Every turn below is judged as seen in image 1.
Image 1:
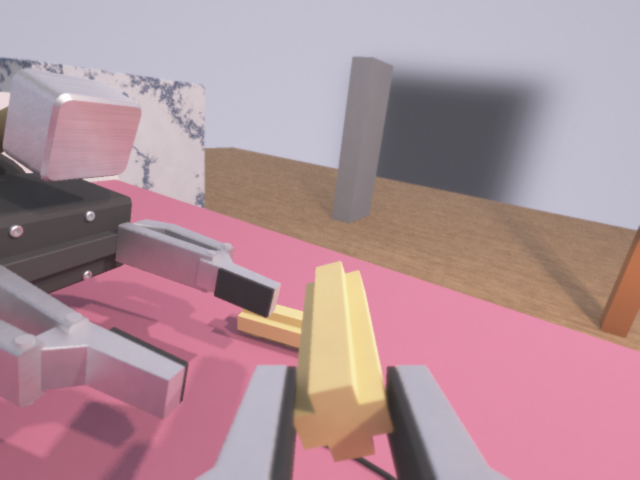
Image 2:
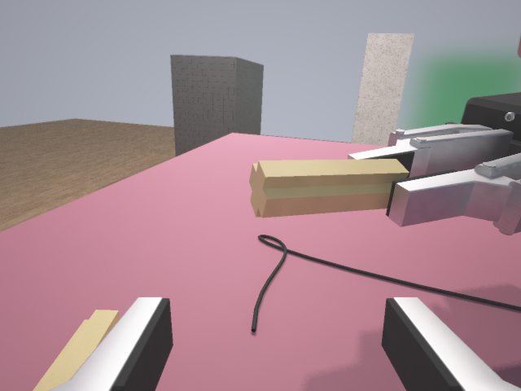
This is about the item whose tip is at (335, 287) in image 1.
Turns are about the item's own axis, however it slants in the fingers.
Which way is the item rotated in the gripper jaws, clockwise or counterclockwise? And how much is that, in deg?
counterclockwise, 16°
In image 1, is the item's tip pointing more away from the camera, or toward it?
away
